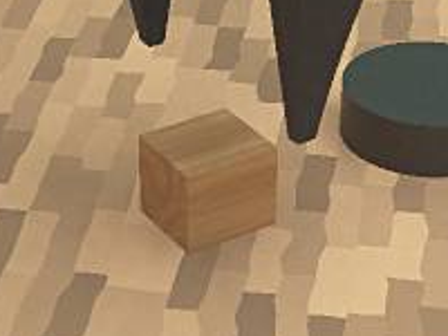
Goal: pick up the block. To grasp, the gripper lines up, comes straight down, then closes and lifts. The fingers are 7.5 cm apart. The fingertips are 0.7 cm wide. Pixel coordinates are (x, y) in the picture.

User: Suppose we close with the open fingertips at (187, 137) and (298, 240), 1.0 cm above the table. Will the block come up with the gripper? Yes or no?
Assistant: Yes
